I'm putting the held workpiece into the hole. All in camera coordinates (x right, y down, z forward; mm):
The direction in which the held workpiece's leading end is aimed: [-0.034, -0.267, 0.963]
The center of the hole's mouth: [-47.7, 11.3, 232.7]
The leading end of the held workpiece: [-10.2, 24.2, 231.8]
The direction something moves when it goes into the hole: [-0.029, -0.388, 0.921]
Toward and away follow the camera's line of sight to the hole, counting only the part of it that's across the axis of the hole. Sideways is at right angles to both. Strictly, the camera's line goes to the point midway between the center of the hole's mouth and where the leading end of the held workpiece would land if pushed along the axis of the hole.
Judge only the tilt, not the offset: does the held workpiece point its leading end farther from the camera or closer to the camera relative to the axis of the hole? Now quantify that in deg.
farther, 7°
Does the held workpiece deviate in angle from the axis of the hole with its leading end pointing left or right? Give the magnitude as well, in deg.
right, 1°
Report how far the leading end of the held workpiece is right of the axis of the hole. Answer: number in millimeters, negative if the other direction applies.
39
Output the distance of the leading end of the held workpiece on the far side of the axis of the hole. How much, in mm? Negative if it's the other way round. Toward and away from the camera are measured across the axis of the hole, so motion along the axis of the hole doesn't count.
3
